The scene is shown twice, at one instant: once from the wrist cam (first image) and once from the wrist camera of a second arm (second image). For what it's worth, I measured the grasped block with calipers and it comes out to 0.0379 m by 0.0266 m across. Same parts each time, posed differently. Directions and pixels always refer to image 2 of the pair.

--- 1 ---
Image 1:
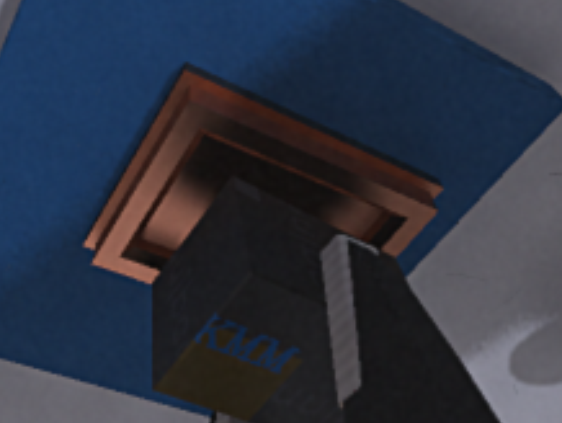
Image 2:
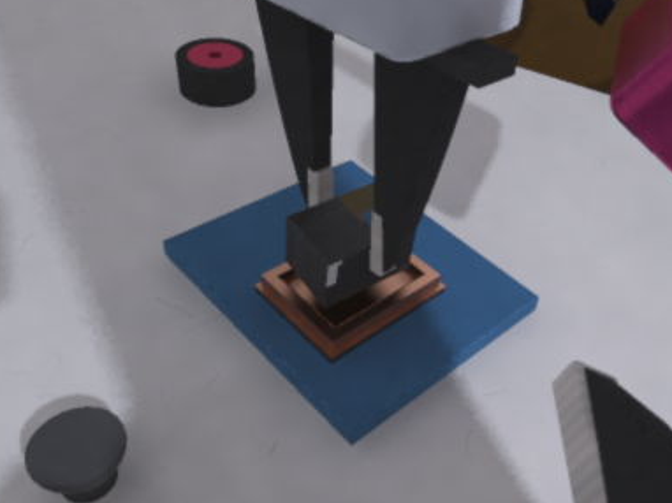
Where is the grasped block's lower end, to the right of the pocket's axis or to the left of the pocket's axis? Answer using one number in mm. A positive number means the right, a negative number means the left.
-2.1
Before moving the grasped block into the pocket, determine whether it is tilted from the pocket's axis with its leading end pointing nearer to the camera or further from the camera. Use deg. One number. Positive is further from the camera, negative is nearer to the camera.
6
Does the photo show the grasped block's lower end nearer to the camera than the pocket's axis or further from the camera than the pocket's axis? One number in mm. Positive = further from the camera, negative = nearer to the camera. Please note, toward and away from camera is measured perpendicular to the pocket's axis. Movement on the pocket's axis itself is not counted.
-1.3
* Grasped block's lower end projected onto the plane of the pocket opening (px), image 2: (347, 277)

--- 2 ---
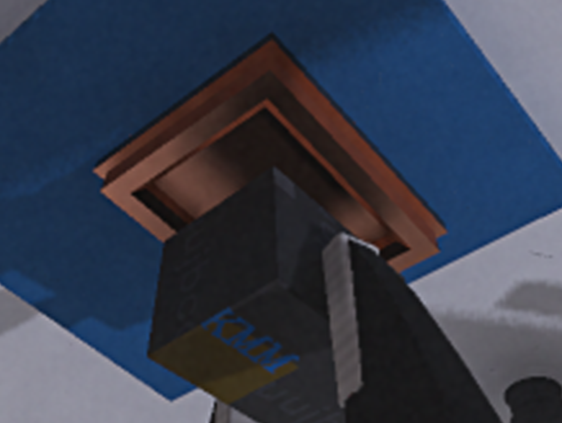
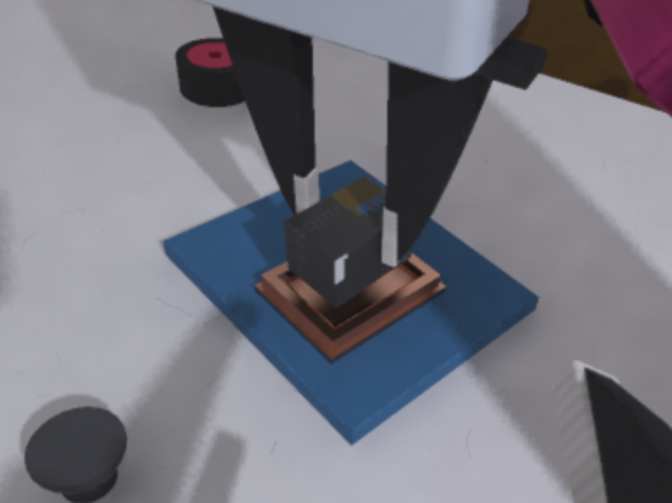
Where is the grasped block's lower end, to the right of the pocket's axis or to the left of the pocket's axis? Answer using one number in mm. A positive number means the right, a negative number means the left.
-0.9
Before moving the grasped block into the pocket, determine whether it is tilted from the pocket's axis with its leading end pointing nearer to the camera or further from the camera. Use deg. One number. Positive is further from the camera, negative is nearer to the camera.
2
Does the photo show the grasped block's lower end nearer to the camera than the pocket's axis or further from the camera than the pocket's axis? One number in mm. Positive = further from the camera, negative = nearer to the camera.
-2.7
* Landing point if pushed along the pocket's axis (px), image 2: (350, 279)

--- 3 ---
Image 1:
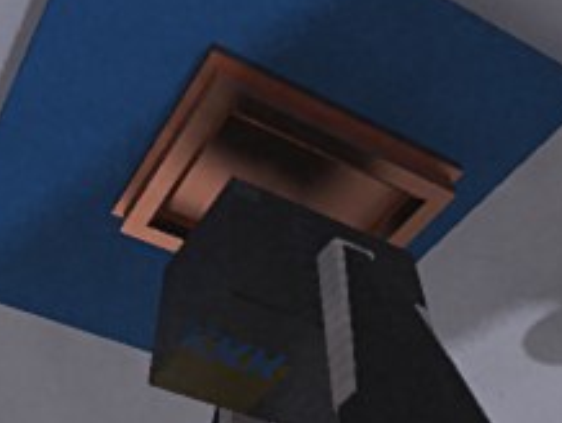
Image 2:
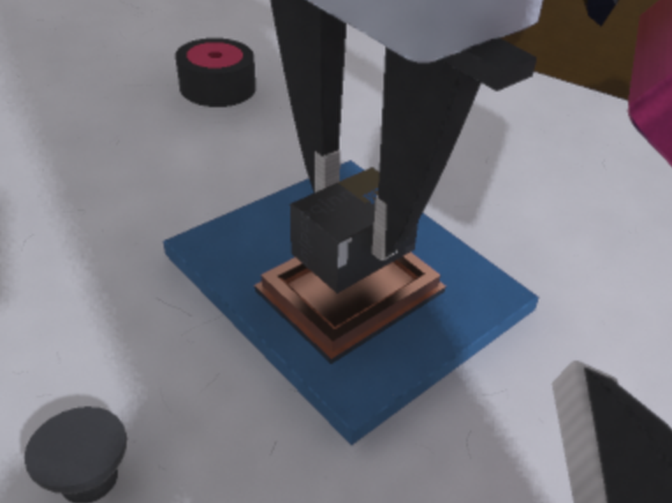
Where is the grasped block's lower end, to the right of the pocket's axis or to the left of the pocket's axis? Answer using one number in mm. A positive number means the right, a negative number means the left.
0.0
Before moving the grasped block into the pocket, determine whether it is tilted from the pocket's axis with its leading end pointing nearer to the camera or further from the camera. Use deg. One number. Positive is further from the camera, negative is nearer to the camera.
0
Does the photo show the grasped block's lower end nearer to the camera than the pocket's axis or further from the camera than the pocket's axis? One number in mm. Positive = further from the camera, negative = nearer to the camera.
0.0
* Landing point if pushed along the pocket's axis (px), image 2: (352, 275)

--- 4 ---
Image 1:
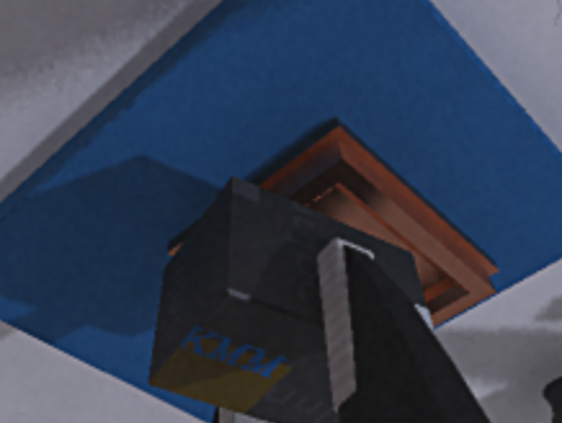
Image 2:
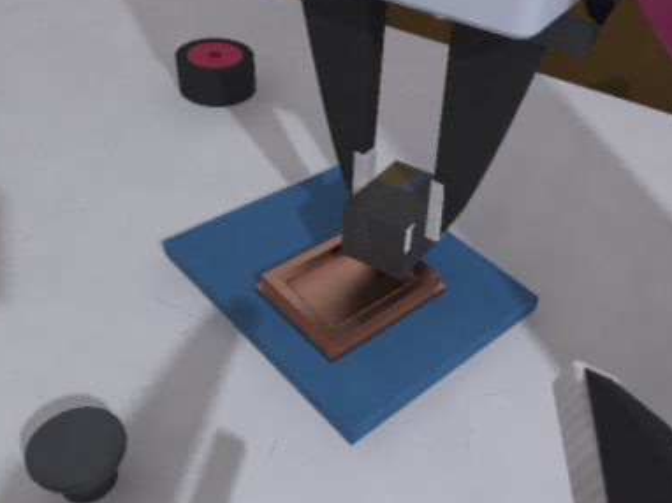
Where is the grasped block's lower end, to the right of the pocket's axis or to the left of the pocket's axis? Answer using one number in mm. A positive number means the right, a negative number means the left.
15.8
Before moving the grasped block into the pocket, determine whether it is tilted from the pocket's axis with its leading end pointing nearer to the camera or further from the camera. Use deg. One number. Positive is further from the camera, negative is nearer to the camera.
-3
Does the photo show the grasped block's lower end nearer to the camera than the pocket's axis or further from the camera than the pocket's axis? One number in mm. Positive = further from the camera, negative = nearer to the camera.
13.5
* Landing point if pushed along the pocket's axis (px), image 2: (394, 254)

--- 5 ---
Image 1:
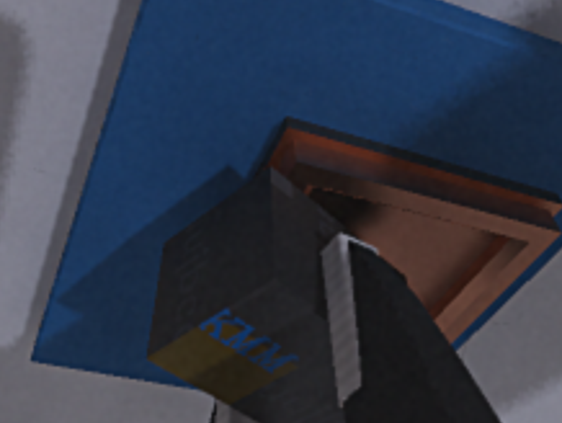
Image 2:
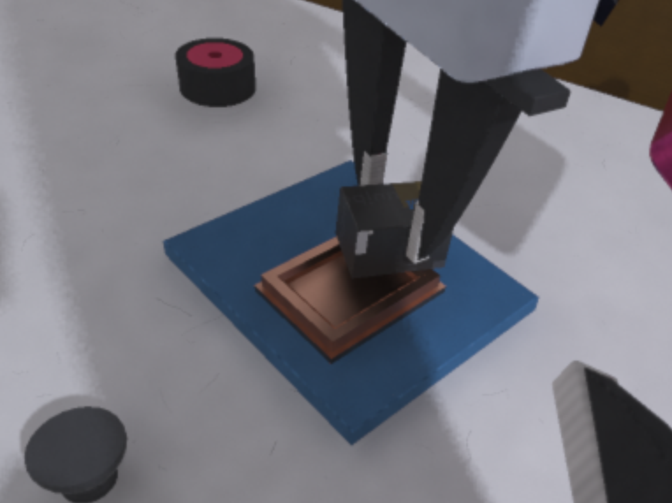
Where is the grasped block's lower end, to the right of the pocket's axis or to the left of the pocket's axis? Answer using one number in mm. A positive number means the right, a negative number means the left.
13.5
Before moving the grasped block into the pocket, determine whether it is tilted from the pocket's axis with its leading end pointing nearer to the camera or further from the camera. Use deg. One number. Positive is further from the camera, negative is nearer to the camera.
0
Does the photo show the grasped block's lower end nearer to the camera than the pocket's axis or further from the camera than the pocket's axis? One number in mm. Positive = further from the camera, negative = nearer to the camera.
14.0
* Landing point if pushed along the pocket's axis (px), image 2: (388, 253)
